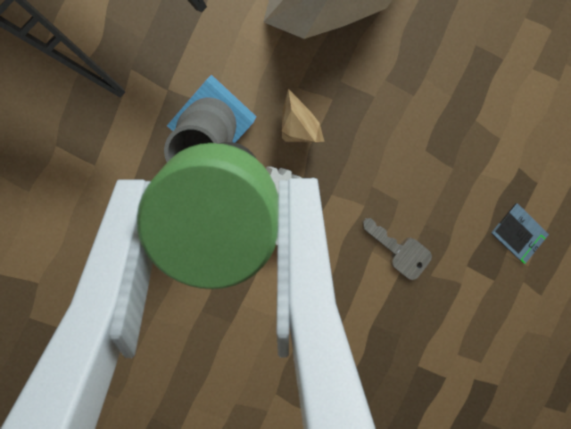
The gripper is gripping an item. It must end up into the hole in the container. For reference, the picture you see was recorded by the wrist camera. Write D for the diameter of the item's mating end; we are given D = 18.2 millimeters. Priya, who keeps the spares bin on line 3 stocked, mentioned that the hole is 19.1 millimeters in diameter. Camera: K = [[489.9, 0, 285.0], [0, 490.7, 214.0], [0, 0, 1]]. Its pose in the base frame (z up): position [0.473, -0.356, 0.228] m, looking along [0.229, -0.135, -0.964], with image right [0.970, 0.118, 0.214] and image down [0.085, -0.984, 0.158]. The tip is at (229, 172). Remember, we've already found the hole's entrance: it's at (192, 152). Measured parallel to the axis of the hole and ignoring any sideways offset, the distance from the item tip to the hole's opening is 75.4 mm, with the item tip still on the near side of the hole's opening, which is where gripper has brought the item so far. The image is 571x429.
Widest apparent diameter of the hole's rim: 49 px
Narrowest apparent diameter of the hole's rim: 46 px
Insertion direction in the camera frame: [-0.03, -0.36, 0.93]
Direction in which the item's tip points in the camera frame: [0.01, -0.36, 0.93]
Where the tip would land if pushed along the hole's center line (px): (244, 118)
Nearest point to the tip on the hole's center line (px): (148, 224)
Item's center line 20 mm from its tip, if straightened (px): (221, 199)

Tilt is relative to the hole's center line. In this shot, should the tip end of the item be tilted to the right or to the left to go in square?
It should be tilted to the left.

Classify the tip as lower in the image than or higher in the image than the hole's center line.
Higher

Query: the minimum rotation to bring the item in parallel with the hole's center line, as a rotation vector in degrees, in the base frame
[-1, 2, 0]

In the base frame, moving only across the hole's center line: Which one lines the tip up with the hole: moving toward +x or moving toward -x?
-x

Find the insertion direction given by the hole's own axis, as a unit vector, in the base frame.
[0.16, 0.22, -0.96]

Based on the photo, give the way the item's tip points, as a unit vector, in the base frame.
[0.19, 0.23, -0.95]
